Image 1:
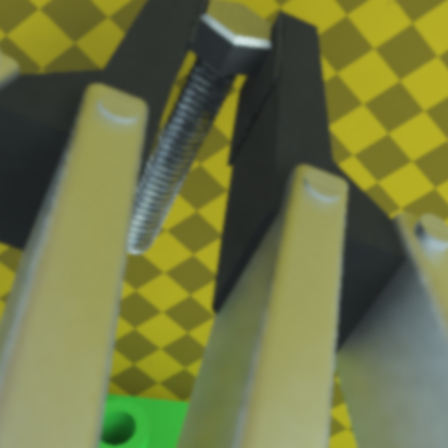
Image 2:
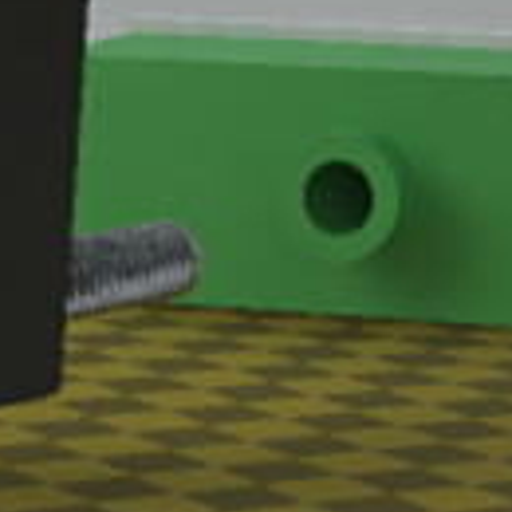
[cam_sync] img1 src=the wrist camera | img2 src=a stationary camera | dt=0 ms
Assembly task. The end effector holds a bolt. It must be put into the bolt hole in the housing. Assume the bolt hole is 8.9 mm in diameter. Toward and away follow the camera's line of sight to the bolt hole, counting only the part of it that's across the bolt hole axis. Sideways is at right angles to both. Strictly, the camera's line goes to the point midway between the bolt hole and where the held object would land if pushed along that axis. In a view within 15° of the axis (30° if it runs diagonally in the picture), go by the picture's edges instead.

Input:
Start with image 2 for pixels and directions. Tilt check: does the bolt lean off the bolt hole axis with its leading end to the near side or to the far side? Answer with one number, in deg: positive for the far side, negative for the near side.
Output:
-14

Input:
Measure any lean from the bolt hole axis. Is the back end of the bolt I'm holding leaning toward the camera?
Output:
No.

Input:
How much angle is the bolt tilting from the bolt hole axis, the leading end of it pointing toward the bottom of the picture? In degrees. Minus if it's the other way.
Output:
7

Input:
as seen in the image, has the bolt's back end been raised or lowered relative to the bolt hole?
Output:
it's been raised.
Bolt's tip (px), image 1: x=132, y=238
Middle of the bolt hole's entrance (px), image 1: x=116, y=427
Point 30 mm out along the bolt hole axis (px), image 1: x=124, y=338
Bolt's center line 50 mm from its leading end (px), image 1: x=235, y=29
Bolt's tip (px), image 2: x=172, y=259
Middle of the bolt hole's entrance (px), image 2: x=338, y=198
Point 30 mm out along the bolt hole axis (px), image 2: x=259, y=231
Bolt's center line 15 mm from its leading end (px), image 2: x=83, y=276
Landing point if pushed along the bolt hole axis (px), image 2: x=338, y=191
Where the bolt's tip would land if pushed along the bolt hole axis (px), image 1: x=116, y=430
